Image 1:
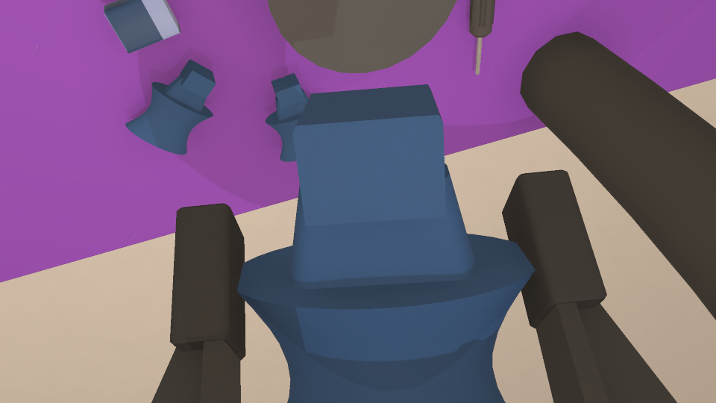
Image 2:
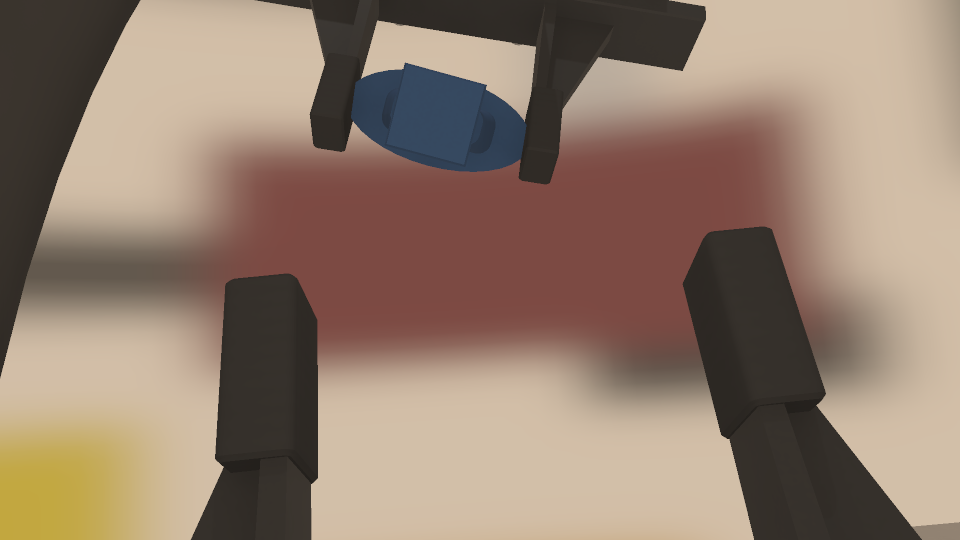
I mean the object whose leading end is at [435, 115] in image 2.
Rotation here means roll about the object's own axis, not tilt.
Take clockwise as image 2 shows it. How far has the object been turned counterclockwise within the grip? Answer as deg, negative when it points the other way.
-6
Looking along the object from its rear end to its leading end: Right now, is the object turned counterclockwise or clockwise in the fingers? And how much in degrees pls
Counterclockwise, 6°
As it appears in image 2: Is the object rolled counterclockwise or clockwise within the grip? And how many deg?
Clockwise, 6°
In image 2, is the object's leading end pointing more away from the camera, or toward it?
Toward
